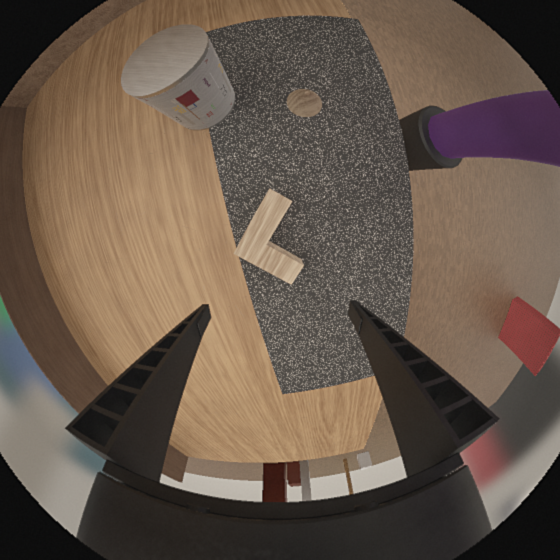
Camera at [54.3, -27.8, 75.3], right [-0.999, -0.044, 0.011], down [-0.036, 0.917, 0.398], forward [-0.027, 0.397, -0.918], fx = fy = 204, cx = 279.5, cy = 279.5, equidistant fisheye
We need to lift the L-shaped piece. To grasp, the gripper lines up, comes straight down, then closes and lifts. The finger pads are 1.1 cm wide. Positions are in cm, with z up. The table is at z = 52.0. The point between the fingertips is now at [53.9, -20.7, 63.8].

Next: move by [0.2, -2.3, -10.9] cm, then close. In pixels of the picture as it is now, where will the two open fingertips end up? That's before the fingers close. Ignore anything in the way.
[236, 241] and [319, 239]

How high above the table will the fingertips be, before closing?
0.8 cm

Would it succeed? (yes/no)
yes

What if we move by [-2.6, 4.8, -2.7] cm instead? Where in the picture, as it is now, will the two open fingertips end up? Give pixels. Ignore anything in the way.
[252, 340] and [354, 336]

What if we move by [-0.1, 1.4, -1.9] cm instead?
[220, 313] and [339, 310]
